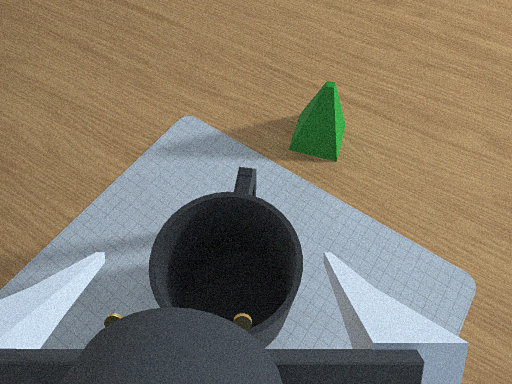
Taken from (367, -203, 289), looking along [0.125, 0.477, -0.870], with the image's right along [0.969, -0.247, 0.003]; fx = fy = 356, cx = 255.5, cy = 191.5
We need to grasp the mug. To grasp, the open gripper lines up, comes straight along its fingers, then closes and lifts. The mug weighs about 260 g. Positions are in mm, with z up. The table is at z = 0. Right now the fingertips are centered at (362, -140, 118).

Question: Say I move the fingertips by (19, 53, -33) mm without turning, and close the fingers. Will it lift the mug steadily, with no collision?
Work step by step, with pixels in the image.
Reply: Open fingertips: (149, 191) and (315, 192)
Their height above the table: 85 mm
Way in: clear.
The fingers overlap it by 24 mm from their tips.
They meet a corner or a slope.
That's too steep for friction to hold.
Answer: No
